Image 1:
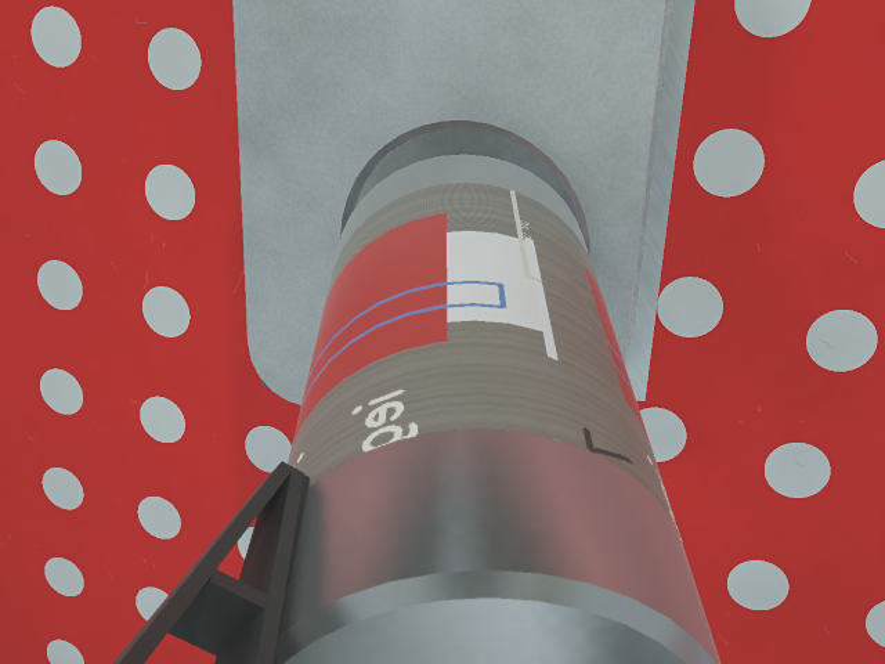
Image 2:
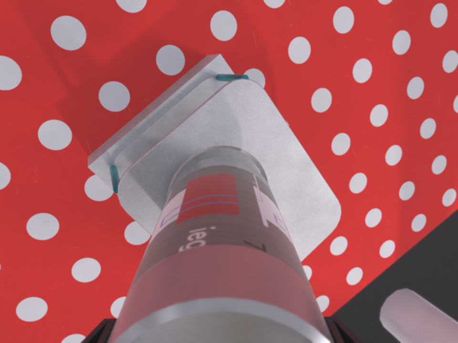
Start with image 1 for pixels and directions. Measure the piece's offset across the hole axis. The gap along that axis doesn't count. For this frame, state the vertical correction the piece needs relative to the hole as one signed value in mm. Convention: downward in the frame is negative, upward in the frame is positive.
+1.8 mm
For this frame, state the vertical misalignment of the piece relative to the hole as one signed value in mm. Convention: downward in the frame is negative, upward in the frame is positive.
-1.8 mm
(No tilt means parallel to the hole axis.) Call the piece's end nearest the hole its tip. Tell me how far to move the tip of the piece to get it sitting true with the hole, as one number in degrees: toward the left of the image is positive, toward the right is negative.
-15°
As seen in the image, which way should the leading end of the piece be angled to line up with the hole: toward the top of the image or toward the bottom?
bottom
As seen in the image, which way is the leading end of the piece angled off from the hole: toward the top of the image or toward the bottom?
top
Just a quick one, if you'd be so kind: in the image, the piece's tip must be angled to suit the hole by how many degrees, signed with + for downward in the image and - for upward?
+12°
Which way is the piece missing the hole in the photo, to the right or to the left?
It's missing it to the right.
